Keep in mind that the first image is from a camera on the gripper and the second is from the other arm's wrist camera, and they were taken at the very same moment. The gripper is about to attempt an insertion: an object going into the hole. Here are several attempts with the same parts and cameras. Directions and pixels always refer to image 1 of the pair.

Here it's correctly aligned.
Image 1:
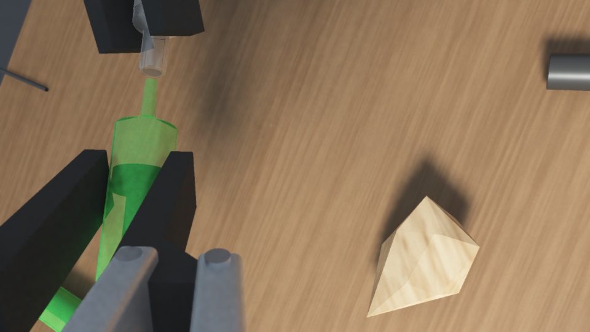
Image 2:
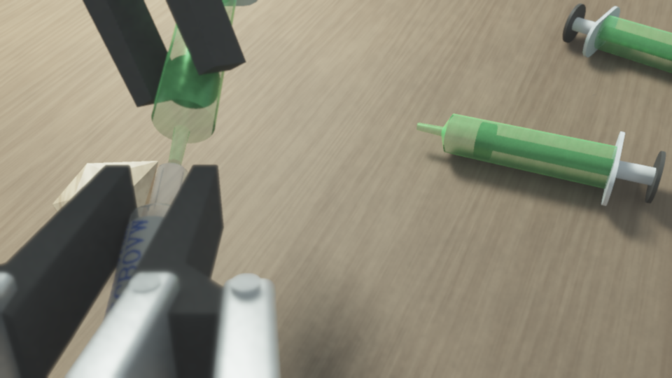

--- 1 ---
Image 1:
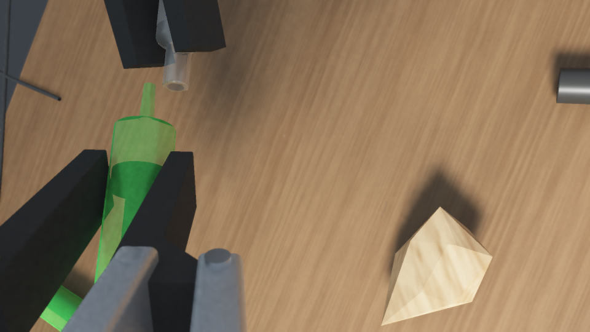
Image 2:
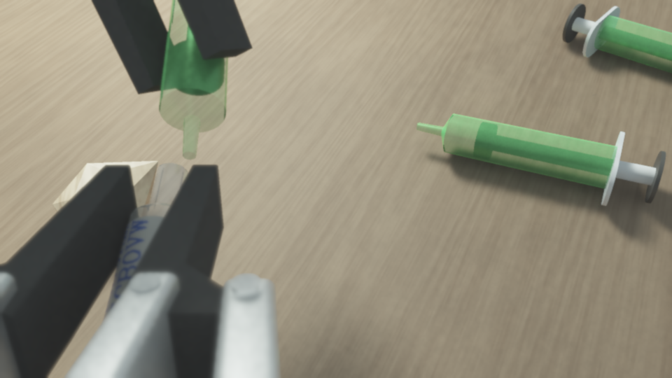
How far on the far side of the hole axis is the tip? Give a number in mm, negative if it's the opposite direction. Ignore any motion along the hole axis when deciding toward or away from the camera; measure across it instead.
0.0
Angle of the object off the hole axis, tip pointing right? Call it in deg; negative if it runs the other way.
-1
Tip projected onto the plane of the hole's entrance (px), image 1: (150, 83)
